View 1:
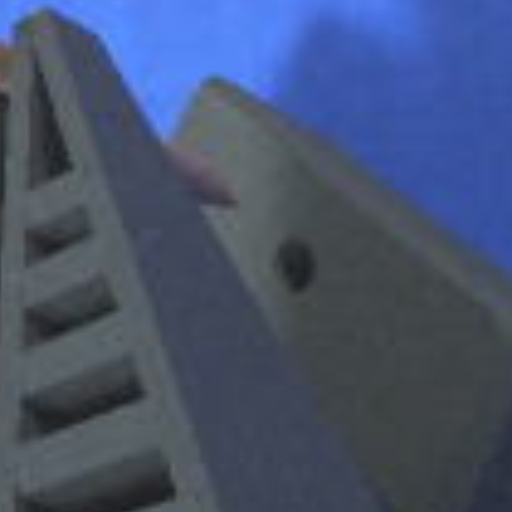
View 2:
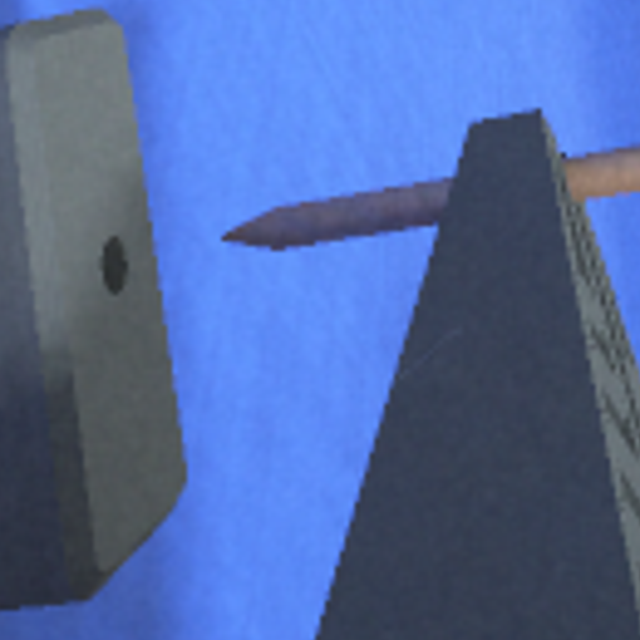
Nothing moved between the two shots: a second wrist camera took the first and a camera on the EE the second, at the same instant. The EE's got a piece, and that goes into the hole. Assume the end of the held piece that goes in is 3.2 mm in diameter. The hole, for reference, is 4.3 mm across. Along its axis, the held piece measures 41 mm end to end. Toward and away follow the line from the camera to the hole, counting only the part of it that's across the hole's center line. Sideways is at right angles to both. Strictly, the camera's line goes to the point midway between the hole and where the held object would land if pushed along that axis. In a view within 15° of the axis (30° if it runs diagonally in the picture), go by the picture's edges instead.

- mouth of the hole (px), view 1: (294, 265)
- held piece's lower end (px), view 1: (237, 204)
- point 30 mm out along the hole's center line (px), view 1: (52, 141)
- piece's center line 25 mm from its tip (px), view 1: (38, 87)
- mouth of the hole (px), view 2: (114, 265)
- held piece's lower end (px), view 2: (222, 238)
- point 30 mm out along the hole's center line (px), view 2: (458, 204)
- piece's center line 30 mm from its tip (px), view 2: (576, 178)
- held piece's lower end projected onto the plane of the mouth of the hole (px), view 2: (126, 254)
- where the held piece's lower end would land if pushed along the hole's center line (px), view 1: (303, 239)
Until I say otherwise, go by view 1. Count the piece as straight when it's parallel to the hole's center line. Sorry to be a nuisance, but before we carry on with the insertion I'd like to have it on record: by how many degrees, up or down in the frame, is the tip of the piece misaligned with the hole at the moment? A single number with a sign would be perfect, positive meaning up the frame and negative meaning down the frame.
-2°
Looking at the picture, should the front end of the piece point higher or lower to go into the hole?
higher
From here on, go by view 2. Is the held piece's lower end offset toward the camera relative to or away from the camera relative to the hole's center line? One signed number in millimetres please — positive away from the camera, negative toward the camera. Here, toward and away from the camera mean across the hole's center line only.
+2.1
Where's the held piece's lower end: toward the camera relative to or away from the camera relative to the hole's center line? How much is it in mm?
away, 2.1 mm
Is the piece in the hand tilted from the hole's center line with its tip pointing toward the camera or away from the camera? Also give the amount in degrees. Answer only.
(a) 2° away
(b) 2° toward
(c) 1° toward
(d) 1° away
b
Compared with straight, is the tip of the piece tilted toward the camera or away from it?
The tip is tilted 2° toward the camera.
